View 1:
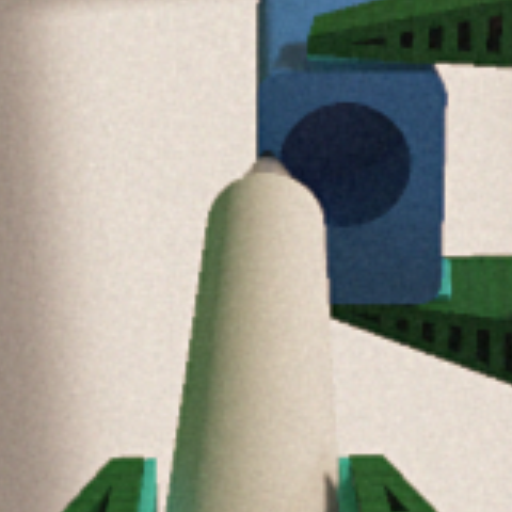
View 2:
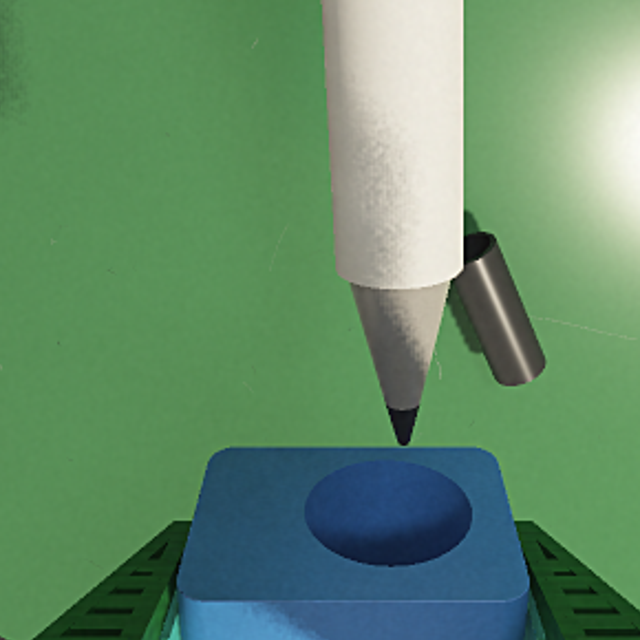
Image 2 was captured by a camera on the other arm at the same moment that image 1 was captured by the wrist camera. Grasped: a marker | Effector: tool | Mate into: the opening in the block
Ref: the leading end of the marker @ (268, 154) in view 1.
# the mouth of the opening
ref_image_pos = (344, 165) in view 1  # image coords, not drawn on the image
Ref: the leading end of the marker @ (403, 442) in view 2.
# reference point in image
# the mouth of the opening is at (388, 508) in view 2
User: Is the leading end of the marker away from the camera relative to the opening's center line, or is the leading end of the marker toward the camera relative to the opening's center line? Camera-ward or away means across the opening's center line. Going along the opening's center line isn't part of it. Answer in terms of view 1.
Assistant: toward

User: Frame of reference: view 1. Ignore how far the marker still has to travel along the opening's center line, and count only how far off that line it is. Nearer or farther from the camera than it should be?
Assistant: nearer

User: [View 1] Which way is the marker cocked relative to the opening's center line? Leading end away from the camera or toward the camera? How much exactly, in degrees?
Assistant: 2° toward

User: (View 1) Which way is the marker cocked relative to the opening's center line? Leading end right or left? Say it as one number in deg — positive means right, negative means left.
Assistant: +2

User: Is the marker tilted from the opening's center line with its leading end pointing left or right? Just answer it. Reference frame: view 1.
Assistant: right
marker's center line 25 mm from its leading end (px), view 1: (265, 218)
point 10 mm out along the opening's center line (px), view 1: (348, 187)
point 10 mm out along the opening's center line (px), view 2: (389, 445)
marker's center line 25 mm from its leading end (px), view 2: (399, 285)
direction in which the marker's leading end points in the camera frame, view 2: [0.04, 0.94, 0.35]
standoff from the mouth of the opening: 1.8 mm
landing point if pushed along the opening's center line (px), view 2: (403, 453)
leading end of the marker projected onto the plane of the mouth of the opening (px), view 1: (268, 150)

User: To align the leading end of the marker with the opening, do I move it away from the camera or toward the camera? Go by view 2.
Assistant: toward

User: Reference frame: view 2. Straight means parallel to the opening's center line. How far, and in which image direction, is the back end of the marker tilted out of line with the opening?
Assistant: 3° to the left

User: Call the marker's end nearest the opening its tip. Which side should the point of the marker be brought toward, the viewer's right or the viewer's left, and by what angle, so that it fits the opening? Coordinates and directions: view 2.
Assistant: The viewer's left, 3°
